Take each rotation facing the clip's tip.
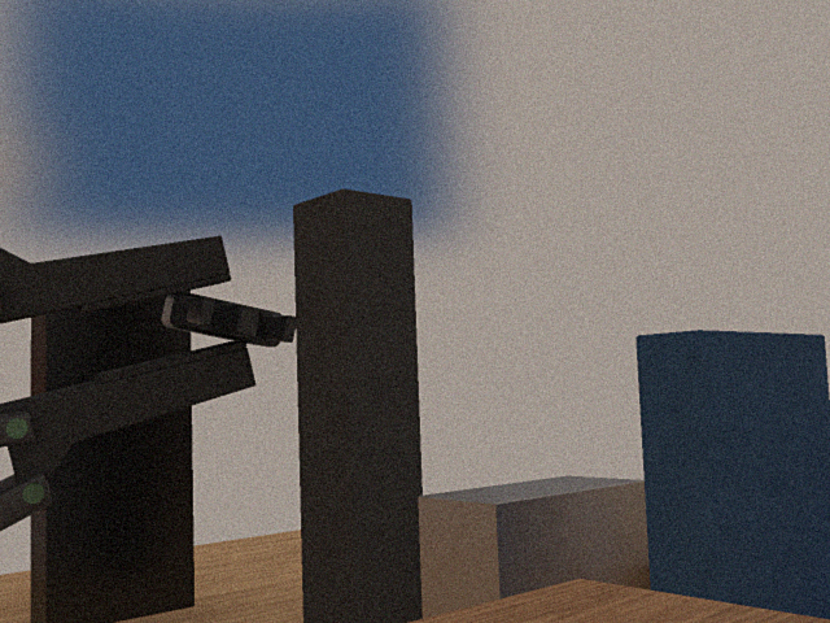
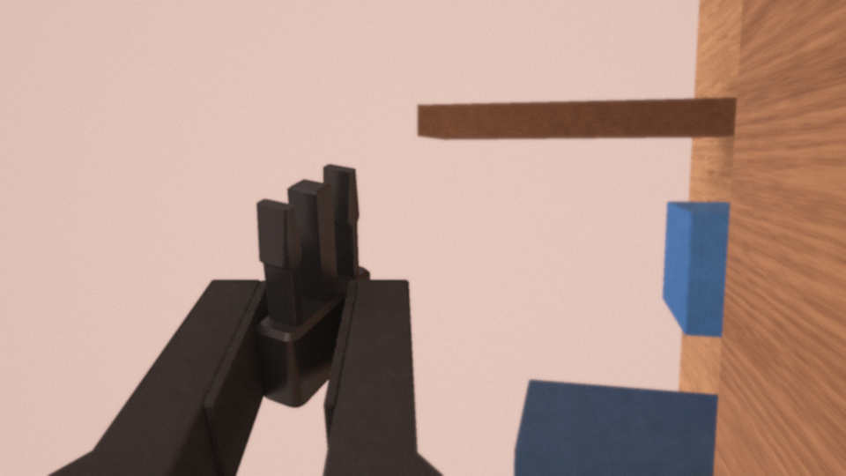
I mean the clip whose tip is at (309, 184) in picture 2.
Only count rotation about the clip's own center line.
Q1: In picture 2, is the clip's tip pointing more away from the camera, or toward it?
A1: Toward
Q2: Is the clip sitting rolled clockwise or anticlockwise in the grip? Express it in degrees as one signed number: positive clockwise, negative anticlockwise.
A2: 25
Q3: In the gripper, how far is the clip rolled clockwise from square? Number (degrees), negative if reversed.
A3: 25
